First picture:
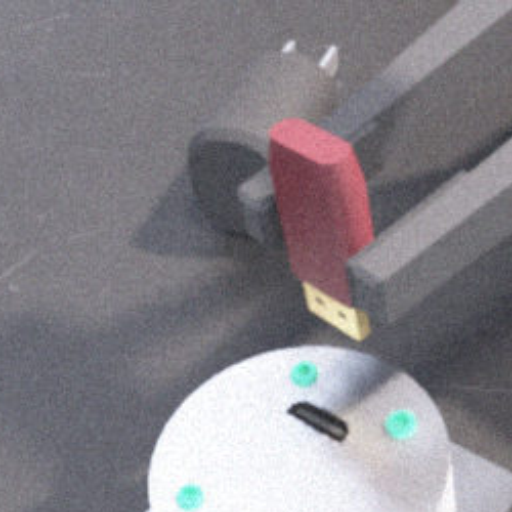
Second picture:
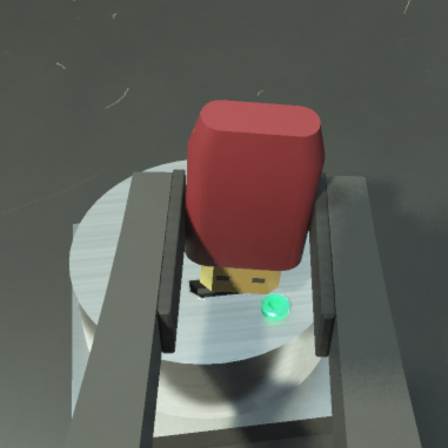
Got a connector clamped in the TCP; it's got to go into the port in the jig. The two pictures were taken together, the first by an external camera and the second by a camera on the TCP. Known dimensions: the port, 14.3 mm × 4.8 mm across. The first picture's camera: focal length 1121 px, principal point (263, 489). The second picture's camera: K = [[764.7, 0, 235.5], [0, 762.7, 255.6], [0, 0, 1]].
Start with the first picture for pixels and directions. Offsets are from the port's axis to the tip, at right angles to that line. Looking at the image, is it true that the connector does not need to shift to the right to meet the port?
Yes
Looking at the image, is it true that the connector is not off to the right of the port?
No
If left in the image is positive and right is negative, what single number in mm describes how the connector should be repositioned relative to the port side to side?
+8.4 mm
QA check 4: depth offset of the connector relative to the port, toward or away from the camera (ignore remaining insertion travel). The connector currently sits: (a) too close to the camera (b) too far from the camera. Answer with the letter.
b
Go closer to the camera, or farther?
Closer.
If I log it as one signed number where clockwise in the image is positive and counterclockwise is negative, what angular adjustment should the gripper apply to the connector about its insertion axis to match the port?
-9°
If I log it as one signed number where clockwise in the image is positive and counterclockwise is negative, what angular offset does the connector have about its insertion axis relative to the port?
9°
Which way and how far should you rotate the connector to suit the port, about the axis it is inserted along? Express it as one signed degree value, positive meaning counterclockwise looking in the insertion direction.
+9°
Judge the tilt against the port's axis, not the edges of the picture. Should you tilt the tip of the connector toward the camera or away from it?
away
